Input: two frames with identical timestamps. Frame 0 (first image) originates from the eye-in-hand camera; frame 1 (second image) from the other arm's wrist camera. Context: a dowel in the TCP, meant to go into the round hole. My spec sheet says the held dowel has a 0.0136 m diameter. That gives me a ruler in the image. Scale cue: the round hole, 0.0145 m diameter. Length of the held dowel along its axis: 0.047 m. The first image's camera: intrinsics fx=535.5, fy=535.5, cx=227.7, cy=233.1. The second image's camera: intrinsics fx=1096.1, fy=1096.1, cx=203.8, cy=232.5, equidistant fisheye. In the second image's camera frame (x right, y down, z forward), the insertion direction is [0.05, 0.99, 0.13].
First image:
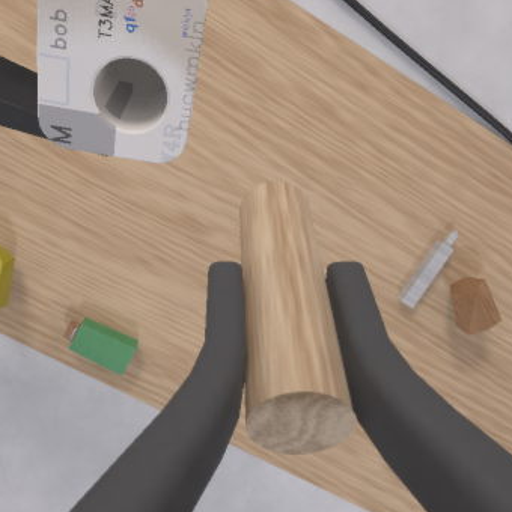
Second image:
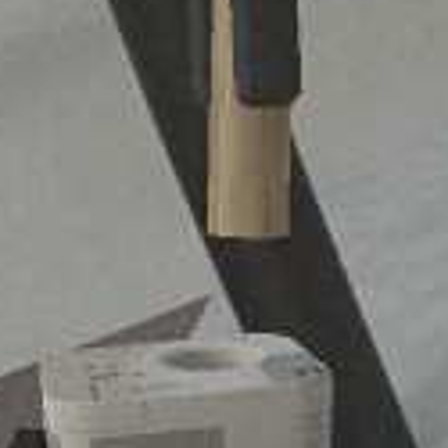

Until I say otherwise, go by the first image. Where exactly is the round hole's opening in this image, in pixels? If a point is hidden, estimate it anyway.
[129, 96]

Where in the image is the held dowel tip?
[274, 210]

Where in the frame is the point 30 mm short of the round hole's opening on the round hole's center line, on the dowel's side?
[98, 161]

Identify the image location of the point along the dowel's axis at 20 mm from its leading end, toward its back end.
[282, 280]

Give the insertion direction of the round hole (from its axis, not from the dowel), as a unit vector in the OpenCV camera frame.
[0.00, -0.54, 0.84]

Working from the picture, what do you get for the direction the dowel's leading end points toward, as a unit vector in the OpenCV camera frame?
[0.00, -0.60, 0.80]

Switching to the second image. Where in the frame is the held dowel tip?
[247, 233]

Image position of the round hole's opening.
[211, 356]

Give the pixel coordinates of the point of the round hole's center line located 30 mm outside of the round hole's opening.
[201, 143]

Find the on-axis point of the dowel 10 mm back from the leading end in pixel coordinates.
[249, 174]

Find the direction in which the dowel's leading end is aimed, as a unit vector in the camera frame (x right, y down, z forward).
[-0.02, 0.99, 0.10]

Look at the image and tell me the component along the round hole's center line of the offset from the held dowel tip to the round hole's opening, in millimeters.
12.9

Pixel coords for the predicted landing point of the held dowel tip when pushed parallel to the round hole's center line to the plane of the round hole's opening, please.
[251, 308]

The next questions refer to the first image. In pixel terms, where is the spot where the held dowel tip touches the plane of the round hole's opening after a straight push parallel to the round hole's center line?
[270, 180]

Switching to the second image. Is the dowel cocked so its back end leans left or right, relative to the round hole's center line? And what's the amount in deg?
4 deg right

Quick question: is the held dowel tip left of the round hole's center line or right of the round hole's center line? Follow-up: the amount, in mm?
6.4 mm right

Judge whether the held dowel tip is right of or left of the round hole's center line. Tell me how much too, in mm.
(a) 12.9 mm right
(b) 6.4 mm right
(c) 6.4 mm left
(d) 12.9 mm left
b

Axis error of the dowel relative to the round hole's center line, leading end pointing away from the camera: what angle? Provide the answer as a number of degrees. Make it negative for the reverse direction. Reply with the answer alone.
-2

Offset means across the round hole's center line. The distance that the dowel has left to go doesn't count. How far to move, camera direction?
33.1 mm toward the camera.

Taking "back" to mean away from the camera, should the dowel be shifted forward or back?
forward

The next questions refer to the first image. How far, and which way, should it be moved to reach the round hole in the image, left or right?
30.2 mm left

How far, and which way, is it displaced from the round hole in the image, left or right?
30.2 mm right

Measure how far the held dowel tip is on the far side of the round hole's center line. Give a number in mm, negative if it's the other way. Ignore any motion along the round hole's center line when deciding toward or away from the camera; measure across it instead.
14.9

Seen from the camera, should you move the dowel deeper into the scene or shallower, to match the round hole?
Shallower
